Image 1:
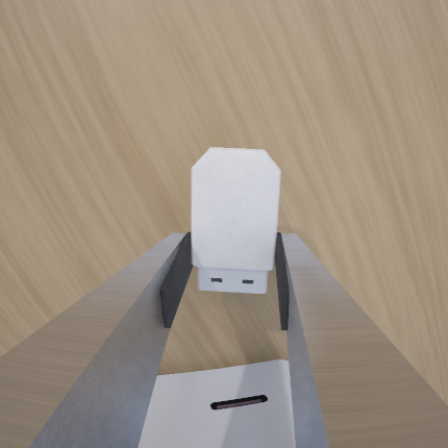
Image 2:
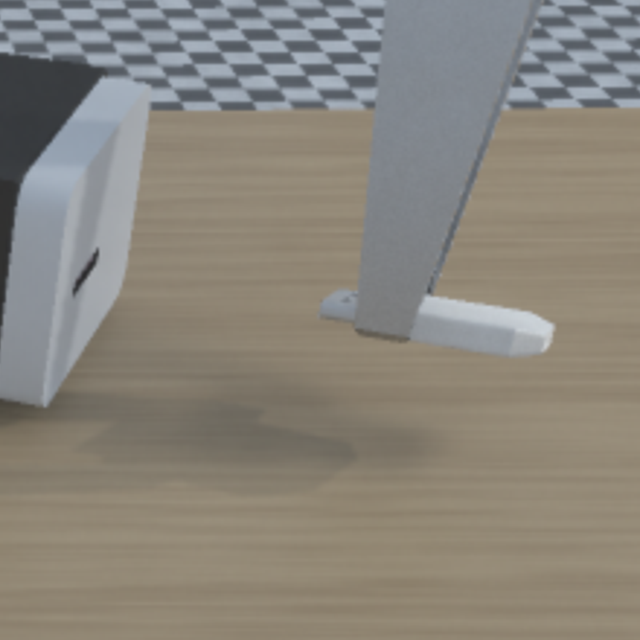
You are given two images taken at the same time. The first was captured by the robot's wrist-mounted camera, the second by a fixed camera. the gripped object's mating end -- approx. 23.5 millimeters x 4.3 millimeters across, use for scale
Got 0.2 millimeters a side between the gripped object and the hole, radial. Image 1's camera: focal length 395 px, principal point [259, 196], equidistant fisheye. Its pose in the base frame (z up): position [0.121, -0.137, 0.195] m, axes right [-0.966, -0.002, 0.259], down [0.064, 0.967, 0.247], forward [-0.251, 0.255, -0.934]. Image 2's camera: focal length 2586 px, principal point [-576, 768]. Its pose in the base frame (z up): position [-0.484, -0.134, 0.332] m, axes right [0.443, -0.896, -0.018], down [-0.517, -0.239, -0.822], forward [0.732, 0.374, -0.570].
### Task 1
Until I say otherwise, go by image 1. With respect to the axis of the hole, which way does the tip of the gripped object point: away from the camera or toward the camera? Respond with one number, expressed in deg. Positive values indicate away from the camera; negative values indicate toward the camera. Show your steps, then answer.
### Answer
If it were straight, the gripped object would be seen about 62° from end-on
It's seen about 61° from end-on
Its rear end leans 62 - 61 = 1° toward the camera, so its tip points away from the camera
Answer: 1
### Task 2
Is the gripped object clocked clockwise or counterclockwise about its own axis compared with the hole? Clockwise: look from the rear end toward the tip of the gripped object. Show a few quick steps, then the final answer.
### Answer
Across its tip, its midline runs from [197, 287] to [266, 291]
Matched to the hole, that would run from [197, 291] to [265, 287]
So it's rolled about 15° clockwise
Answer: clockwise
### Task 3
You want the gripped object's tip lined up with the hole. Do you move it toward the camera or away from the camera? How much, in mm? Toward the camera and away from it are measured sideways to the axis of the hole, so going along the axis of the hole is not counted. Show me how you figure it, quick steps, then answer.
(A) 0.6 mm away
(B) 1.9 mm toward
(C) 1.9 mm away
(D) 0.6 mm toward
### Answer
Image 1: tip at [232, 289], hole at [239, 402]
Image 2: tip at [329, 303], hole at [86, 271]
Let g be the gap along the axis, d the offset away from image 1's camera, and s the offset to the right in image 1
s ≈ -1.2 mm
In image 1 it looks 38.3 mm out along the axis: 0.71 g + 0.7 d = 38.3
In image 2 it looks -2.1 mm across the axis (down is positive): 0.97 d + 0.22 s = -2.1
Solving: g = 55.8 mm, d = -1.9 mm
Answer: C
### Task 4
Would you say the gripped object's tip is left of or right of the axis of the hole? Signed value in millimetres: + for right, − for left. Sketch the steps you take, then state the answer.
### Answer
Tip at [232, 289], hole at [239, 402]
Gap along the axis ≈ 55.7 mm
Pushed straight in, it lands at [236, 405]
Its miss has a component of 3.0 px left
Scale that way ≈ 2.43 px/mm
Offset = 3.0 / 2.43 = 1.2 mm
Answer: -1.2
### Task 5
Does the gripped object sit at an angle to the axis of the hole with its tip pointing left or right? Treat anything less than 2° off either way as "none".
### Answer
left
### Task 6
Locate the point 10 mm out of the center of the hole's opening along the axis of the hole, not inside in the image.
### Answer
[238, 385]
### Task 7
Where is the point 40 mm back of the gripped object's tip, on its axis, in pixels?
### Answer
[236, 174]
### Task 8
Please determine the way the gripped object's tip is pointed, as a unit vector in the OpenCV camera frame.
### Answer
[-0.05, 0.96, 0.26]
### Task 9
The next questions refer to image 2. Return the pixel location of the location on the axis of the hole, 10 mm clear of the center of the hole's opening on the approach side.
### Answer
[128, 278]
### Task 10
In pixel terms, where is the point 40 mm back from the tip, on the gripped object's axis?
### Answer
[511, 333]
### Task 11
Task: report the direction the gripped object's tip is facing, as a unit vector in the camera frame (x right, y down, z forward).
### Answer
[-0.87, -0.25, 0.42]
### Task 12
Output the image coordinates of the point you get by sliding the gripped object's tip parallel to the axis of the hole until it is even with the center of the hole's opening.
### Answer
[88, 262]
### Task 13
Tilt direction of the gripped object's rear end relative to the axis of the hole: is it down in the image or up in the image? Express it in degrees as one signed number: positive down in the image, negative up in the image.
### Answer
0
